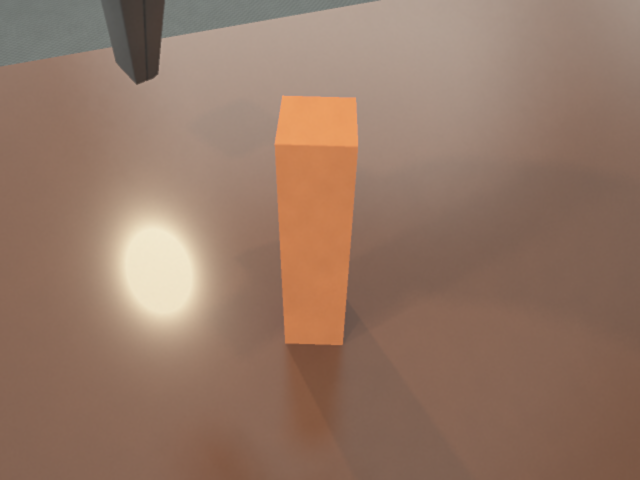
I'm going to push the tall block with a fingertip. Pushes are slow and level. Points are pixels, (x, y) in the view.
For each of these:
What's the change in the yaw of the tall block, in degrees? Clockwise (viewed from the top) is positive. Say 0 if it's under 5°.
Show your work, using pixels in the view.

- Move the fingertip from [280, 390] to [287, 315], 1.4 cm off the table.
Center of mass: [316, 235]
Looking along the push, its line passes 1.0 cm left of the center of mass.
Pushing on the left turns it clockwise.
Answer: 16
